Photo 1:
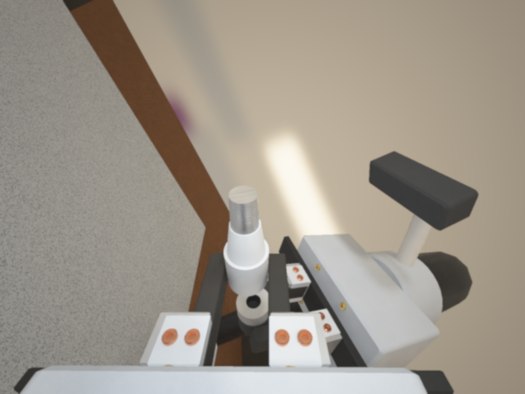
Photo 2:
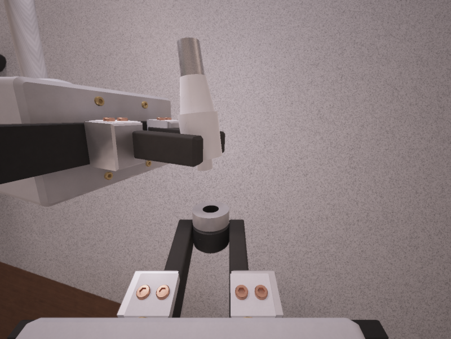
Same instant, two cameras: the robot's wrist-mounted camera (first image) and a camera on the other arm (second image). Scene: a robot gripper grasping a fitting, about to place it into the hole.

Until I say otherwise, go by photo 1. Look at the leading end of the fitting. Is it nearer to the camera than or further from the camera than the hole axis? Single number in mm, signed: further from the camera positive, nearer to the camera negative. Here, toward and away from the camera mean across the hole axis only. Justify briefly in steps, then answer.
Photo 1: leading end at (248, 283), hole at (253, 301)
Photo 2: leading end at (205, 168), hole at (210, 208)
Let g be the gap along the axis, d the offset away from photo 1's camera, and s the offset to the right in photo 1
s ≈ -2.4 mm
In photo 1 it looks 9.4 mm out along the axis: 0.52 g + 0.86 d + 0.01 s = 9.4
In photo 2 it looks 23.1 mm out along the axis: 0.89 g - 0.14 d - 0.43 s = 23.1
Solving: g = 24.2 mm, d = -3.7 mm
Final answer: -3.7
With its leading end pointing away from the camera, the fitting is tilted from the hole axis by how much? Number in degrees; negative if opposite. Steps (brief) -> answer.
If it were straight, the fitting would be seen about 35° from end-on
It's seen about 29° from end-on
Its tail end leans 35 - 29 = 6° nearer to the camera, so its leading end points further from the camera
Final answer: 6
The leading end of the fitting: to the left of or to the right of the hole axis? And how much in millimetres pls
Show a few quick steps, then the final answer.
Leading end at (248, 283), hole at (253, 301)
Gap along the axis ≈ 24.1 mm
Pushed straight in, it lands at (250, 307)
Its miss has a component of 3.7 px to the left
Scale that way ≈ 1.57 px/mm
Offset = 3.7 / 1.57 = 2.4 mm
Final answer: left, 2.4 mm
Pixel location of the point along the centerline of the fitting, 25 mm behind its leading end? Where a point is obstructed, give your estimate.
(246, 257)
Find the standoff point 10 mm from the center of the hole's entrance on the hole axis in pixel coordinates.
(252, 292)
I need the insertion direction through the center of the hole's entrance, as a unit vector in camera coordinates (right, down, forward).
[0.00, 0.83, 0.55]
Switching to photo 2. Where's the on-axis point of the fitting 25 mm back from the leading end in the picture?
(199, 125)
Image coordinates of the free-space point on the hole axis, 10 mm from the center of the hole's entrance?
(210, 193)
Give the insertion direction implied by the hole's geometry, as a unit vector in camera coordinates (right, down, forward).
[0.00, 0.97, 0.25]
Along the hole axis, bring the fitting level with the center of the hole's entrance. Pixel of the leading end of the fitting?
(206, 206)
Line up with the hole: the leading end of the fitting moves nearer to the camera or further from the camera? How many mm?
nearer, 3.4 mm
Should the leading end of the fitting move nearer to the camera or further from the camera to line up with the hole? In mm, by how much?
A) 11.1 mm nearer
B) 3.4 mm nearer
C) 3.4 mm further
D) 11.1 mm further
B
